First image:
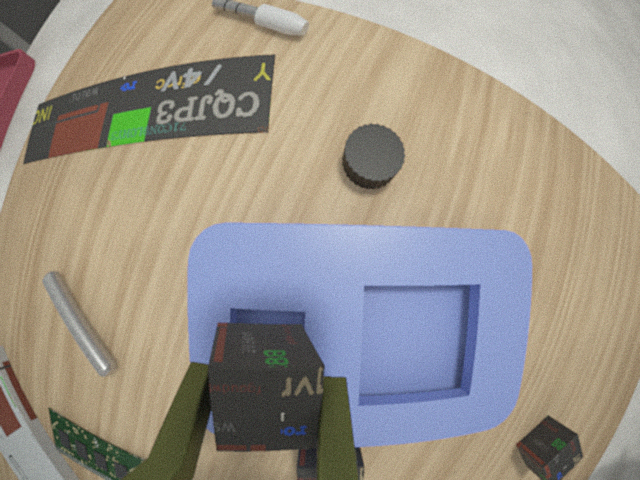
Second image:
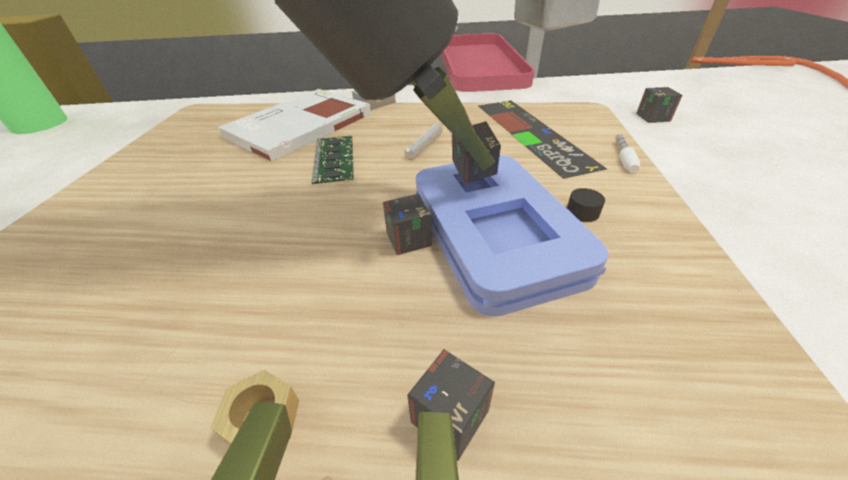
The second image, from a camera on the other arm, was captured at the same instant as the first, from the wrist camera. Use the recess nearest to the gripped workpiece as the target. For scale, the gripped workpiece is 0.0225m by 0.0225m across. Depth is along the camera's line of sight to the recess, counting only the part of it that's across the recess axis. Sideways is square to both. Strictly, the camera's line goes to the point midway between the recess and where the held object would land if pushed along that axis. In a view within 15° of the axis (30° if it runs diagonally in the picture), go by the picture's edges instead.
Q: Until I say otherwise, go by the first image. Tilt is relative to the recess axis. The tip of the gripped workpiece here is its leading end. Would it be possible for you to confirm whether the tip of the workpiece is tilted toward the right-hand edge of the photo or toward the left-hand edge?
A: It is tilted toward the left-hand edge.
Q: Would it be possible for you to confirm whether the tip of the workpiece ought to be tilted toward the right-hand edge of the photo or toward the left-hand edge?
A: It ought to be tilted toward the right-hand edge.
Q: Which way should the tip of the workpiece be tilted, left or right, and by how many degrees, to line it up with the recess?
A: Right, 16 degrees
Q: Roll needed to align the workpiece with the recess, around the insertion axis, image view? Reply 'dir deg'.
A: ccw 2
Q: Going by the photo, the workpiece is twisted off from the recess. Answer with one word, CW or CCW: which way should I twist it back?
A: CCW
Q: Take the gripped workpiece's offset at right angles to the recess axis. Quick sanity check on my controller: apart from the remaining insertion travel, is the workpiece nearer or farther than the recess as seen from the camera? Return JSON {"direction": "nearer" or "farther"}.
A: {"direction": "farther"}
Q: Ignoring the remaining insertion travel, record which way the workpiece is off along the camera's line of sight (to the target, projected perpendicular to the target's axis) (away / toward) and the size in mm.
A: Away, 1.4 mm
